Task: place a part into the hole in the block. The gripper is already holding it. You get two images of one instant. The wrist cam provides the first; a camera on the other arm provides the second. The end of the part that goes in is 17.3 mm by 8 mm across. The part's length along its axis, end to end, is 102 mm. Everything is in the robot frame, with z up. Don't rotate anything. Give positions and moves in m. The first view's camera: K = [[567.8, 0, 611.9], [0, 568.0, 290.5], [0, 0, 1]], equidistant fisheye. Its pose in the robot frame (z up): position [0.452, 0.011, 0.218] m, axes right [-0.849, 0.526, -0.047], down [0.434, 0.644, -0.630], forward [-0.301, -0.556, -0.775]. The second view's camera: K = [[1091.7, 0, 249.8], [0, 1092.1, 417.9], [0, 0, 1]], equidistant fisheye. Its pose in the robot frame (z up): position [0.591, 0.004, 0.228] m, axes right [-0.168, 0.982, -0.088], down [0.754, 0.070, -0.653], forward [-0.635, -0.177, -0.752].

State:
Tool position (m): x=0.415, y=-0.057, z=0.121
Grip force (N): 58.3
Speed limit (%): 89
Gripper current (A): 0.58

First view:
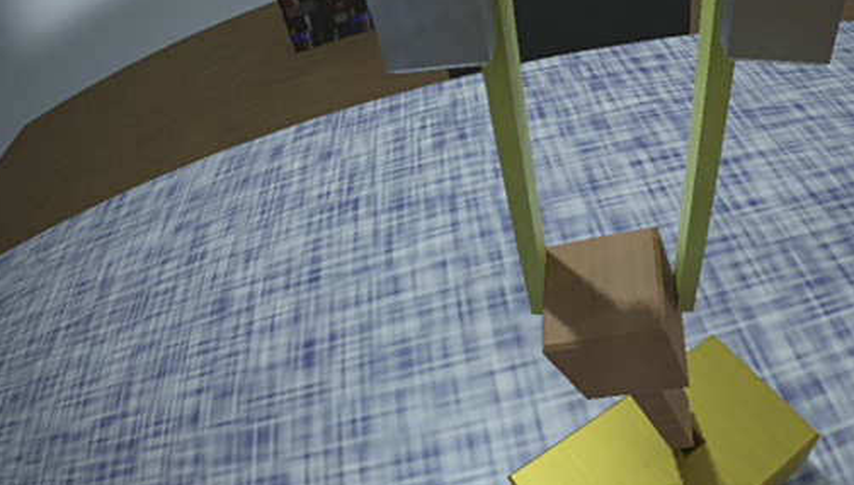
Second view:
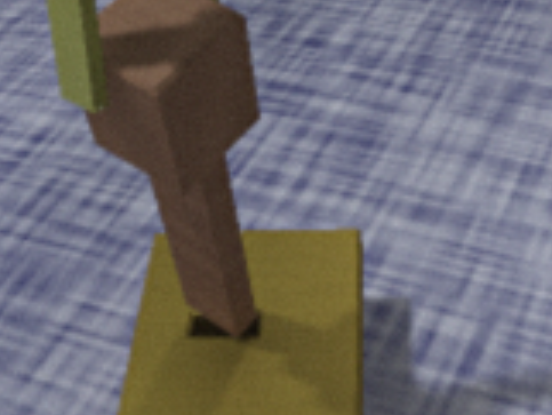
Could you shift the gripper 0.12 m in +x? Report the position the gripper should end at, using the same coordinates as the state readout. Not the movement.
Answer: x=0.535, y=-0.057, z=0.121
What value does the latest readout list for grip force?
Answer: 58.3 N
